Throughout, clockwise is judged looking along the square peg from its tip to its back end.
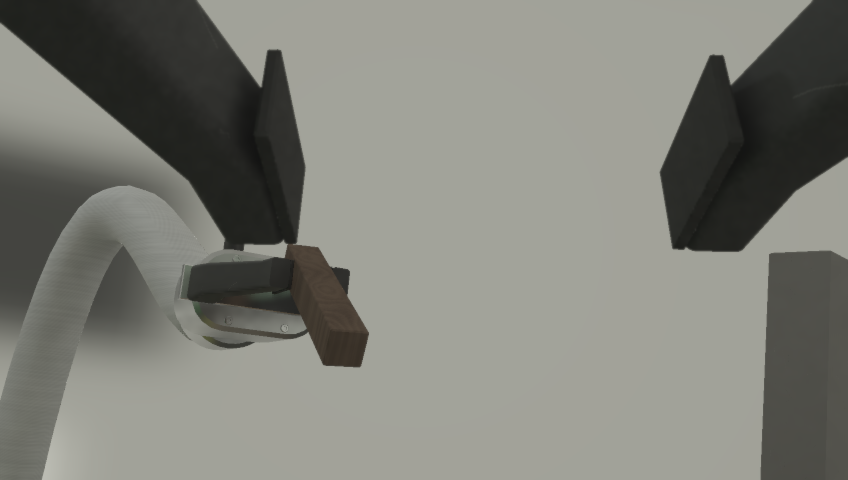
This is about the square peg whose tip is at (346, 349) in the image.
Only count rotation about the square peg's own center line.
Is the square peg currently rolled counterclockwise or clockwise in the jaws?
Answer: Counterclockwise
